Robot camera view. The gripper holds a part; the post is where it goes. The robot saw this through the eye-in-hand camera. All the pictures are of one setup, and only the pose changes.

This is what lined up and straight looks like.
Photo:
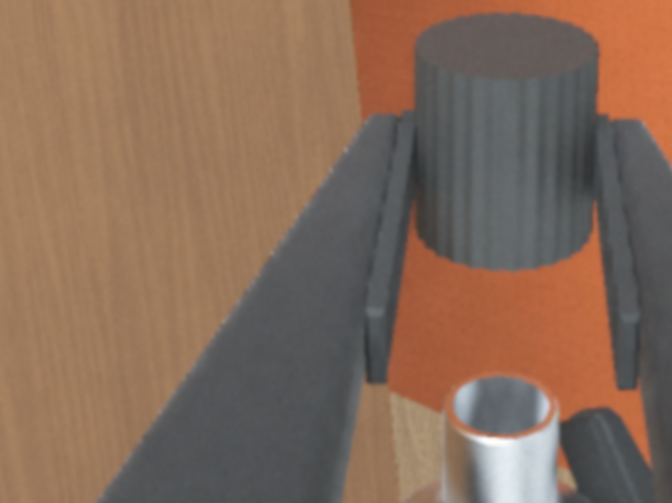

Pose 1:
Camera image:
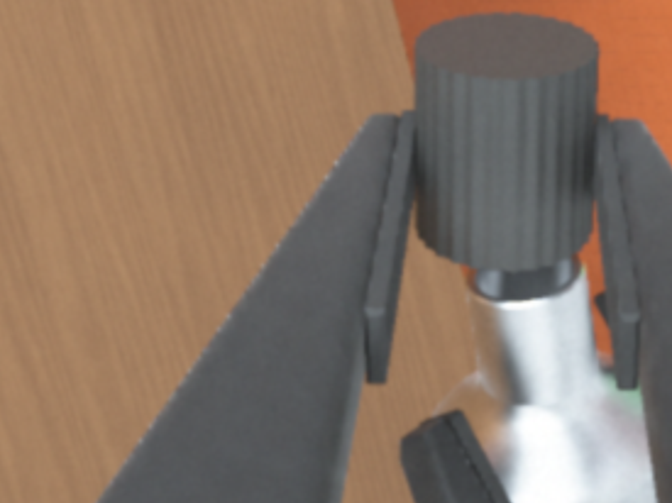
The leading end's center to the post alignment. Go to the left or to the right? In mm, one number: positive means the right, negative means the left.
1.3
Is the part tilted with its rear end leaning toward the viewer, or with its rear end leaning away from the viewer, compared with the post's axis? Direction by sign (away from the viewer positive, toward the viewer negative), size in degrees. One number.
-1
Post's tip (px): (524, 271)

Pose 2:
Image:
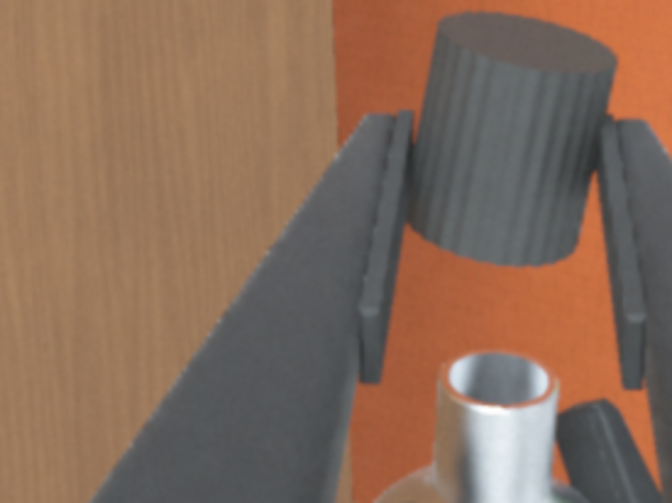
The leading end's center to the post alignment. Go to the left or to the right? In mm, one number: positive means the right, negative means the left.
1.9
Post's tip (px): (498, 378)

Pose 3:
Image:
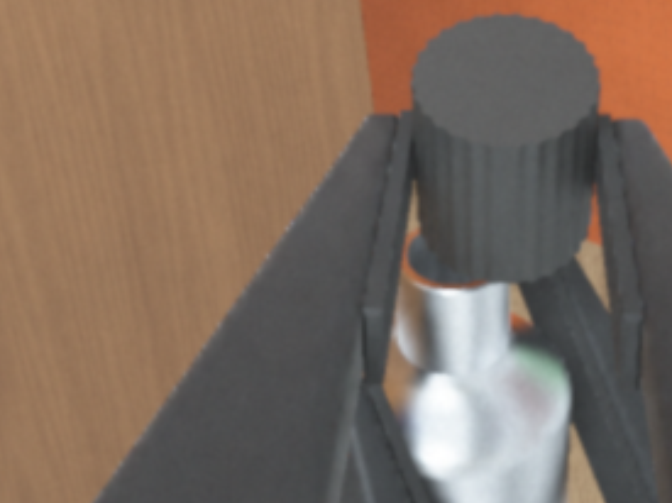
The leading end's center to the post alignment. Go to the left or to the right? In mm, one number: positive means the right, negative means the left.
-5.3
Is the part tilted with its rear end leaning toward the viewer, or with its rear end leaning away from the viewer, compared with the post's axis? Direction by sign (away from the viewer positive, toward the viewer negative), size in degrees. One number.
-12
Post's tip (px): (453, 253)

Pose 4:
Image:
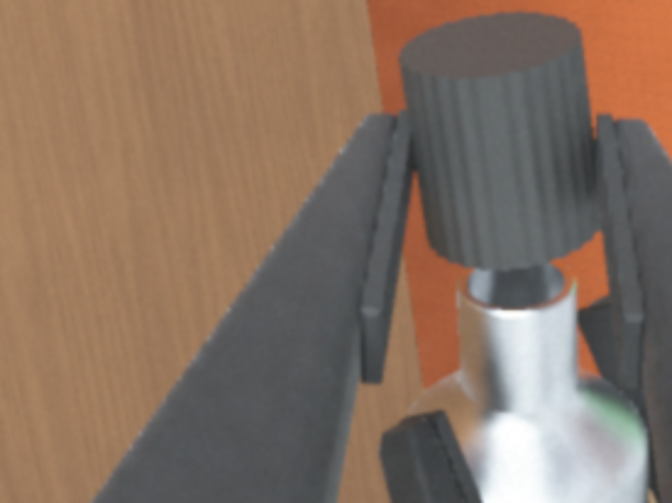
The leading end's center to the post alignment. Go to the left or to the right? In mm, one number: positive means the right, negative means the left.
-0.1
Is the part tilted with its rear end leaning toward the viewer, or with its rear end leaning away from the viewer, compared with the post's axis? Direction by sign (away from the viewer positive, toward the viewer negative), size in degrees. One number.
1
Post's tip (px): (516, 281)
